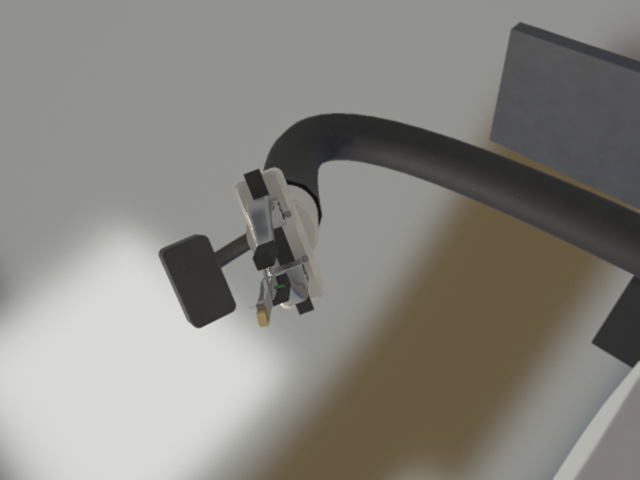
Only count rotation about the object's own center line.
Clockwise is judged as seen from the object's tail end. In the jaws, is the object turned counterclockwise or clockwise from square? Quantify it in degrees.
Counterclockwise, 9 degrees
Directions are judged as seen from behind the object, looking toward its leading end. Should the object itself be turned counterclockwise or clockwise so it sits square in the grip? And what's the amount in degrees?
Clockwise, 9 degrees
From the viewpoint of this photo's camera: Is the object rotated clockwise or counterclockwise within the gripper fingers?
Clockwise
